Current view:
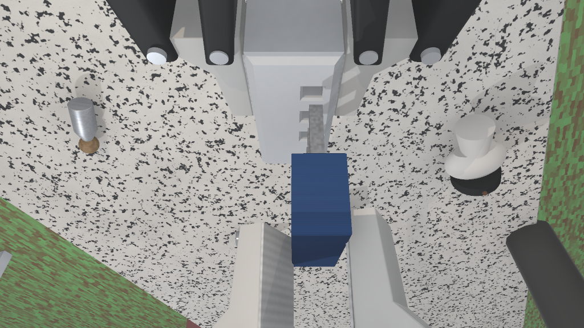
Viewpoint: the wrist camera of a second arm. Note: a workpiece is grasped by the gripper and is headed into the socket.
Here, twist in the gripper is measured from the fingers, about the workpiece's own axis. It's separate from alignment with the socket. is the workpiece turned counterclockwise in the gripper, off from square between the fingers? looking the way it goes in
no

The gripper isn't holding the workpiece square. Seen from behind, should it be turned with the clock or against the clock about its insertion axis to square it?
It should be turned against the clock.

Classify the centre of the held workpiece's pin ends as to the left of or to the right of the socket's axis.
right

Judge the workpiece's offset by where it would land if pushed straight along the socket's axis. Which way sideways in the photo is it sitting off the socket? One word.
right

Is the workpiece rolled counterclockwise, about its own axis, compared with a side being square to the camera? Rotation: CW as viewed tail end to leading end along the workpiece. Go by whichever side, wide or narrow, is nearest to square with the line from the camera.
no

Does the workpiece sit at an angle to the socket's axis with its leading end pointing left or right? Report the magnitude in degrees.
0 degrees

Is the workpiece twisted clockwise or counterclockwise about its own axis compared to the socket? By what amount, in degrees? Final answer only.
0 degrees

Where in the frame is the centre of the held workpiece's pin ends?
[313, 130]

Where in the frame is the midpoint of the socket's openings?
[310, 117]

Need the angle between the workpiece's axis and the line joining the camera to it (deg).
60

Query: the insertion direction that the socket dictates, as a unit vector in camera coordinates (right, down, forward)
[0.00, -0.90, 0.43]

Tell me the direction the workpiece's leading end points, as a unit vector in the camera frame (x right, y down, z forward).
[0.00, -0.90, 0.43]

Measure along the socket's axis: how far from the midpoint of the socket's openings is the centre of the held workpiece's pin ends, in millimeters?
4.8 mm

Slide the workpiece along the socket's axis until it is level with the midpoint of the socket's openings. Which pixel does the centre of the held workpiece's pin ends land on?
[313, 117]
